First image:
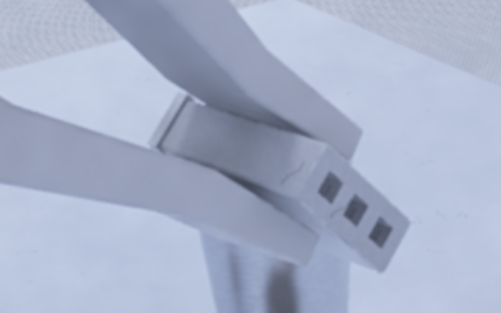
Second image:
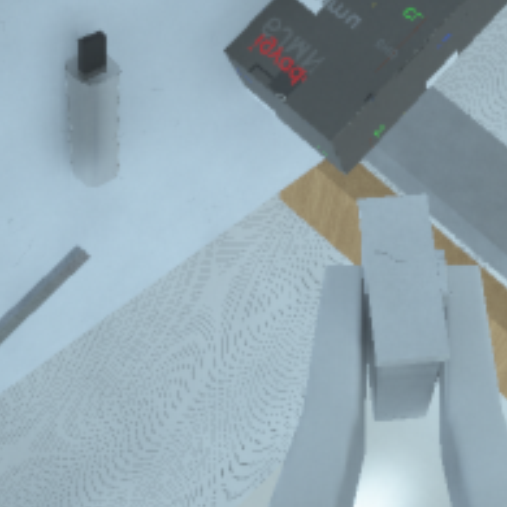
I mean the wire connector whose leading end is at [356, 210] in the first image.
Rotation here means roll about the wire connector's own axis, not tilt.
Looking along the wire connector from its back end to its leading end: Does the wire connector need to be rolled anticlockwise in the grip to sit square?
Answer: no
